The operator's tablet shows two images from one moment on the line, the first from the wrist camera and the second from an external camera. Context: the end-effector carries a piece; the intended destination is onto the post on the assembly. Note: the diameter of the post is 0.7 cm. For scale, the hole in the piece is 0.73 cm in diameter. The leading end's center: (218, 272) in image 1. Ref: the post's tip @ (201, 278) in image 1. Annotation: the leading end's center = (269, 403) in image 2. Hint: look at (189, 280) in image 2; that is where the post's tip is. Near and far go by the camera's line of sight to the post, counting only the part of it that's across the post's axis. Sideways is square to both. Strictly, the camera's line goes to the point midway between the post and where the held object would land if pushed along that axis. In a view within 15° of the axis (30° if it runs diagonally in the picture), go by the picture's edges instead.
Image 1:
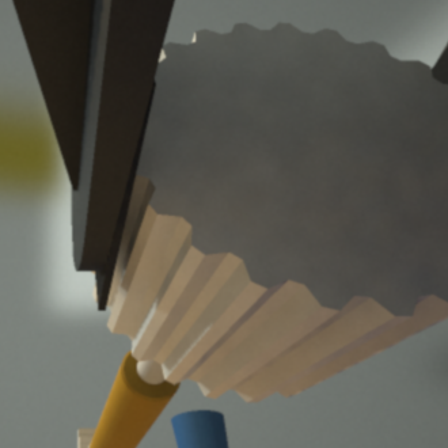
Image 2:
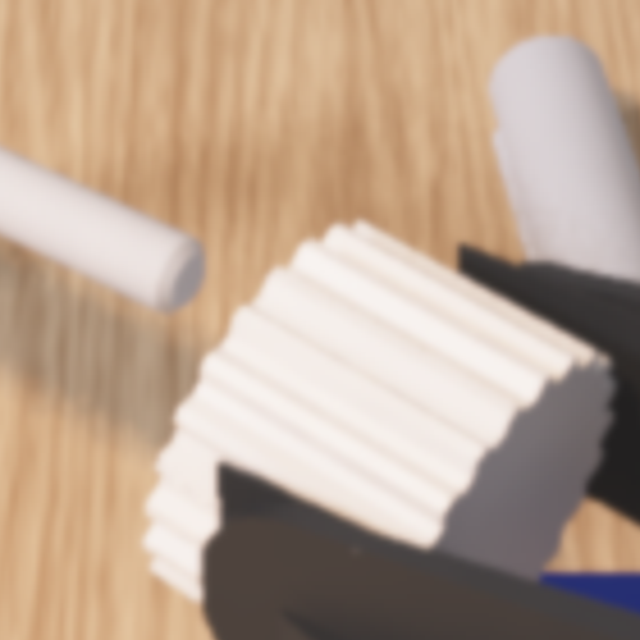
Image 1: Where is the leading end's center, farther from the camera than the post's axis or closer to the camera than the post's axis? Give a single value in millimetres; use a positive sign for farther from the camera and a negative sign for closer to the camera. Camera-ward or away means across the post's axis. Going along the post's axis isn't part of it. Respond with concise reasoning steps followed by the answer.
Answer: Image 1: leading end at (218, 272), post at (201, 278)
Image 2: leading end at (269, 403), post at (189, 280)
Let g be the gap along the axis, d the offset away from image 1's camera, and s the offset to the right in image 1
s ≈ 1.7 mm
In image 1 it looks 1.7 mm out along the axis: 0.66 g + 0.75 d - 0.01 s = 1.7
In image 2 it looks 10.4 mm out along the axis: 0.89 g - 0.09 d + 0.44 s = 10.4
Solving: g = 10.2 mm, d = -6.7 mm
So: -6.7

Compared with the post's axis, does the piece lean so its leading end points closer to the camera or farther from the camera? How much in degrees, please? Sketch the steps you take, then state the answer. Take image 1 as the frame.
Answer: Leading end at (218, 272)
20 mm back along its center line: (299, 158)
If it were straight, that would be at (293, 143)
The difference has a component of 11.2 px closer to the camera
At about 6.29 px/mm, that's 11.2 / 6.29 = 1.8 mm
Its rear end leans asin(1.8 / 20) = 5° that way, so its leading end points farther from the camera
So: farther, 5 degrees

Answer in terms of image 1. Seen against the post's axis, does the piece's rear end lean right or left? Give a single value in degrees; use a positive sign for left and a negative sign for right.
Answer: -3
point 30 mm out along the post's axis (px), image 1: (294, 105)
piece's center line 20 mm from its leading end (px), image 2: (471, 525)
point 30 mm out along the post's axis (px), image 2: (494, 427)
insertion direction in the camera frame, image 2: [-0.76, -0.34, 0.55]
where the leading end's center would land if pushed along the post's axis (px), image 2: (171, 354)
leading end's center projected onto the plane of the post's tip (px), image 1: (194, 313)
